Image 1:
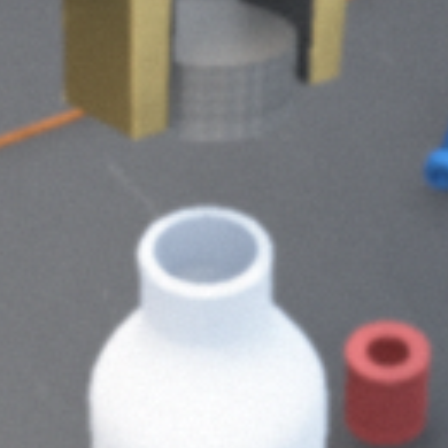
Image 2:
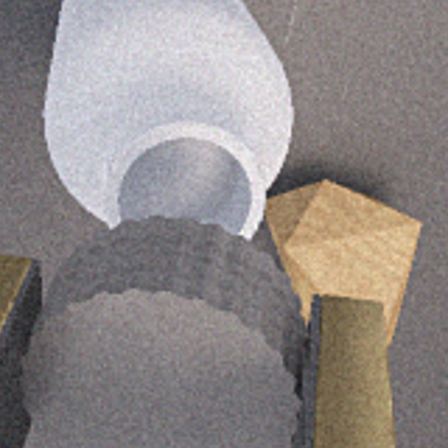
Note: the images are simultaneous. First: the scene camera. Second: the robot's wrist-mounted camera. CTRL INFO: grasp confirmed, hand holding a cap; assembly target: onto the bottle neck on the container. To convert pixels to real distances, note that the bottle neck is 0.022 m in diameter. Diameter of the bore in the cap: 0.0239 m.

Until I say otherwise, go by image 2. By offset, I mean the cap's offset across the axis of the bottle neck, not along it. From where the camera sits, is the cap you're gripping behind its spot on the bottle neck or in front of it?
Behind
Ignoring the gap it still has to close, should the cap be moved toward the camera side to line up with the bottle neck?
Yes
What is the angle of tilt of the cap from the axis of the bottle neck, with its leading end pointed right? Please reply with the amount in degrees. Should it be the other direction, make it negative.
14
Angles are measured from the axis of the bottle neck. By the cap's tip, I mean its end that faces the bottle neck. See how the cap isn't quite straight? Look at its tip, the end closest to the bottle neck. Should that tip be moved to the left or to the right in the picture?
Left
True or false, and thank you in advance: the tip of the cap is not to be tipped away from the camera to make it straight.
False
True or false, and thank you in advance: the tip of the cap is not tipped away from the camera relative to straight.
True
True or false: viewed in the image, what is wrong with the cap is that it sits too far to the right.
False
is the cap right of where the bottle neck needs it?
no
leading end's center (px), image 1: (202, 104)
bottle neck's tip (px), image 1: (205, 249)
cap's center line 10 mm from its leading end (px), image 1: (205, 47)
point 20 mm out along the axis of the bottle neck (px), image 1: (203, 158)
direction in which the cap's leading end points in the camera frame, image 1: [-0.09, 0.91, 0.42]
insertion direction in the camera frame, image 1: [-0.06, 0.77, 0.64]
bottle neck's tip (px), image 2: (185, 200)
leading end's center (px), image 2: (175, 326)
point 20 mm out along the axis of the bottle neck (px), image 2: (198, 267)
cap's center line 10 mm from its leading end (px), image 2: (161, 386)
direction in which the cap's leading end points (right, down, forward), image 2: [0.11, -0.59, 0.80]
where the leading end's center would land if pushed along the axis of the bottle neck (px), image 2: (161, 225)
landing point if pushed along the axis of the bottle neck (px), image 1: (205, 230)
